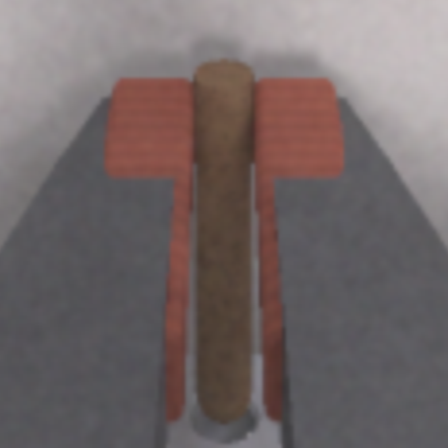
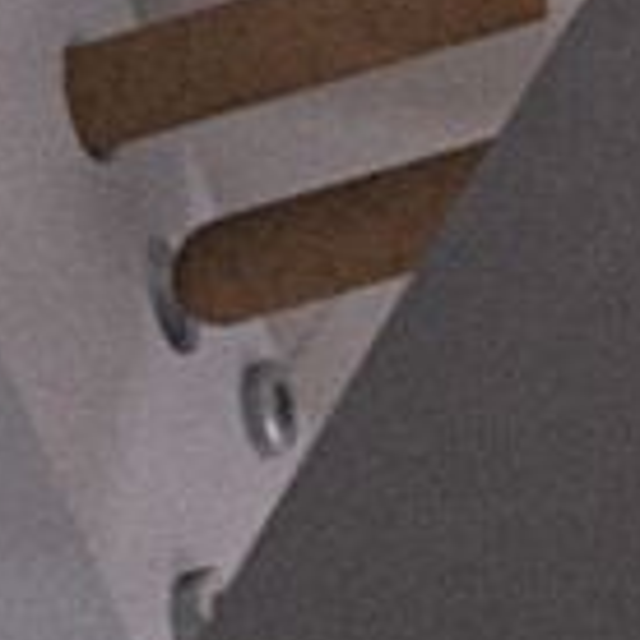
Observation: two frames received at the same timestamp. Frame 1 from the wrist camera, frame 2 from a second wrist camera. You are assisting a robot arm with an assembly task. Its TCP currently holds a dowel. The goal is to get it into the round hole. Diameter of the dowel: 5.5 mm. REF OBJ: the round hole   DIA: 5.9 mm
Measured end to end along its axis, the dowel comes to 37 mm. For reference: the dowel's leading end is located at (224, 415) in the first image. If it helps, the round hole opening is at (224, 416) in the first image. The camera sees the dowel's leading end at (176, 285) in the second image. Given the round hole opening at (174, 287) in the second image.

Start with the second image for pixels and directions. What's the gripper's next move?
It's lined up and straight, so guide it straight in.
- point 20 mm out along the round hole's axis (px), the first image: (225, 234)
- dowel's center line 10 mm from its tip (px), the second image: (355, 233)
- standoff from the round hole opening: 0.2 mm
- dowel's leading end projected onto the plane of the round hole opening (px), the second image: (174, 286)
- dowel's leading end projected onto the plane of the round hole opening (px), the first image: (223, 416)
